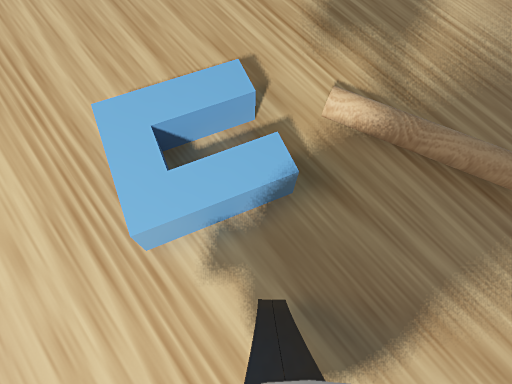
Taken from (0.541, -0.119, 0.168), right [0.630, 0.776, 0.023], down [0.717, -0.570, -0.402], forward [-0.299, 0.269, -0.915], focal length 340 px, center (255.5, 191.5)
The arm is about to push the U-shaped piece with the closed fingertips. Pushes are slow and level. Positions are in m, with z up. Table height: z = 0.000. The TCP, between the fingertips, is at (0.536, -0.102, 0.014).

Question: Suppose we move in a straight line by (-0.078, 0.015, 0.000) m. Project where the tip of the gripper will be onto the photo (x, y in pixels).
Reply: (195, 161)

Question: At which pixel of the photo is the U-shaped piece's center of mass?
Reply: (187, 152)

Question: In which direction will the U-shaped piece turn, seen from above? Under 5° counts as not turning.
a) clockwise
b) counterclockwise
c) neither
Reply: c
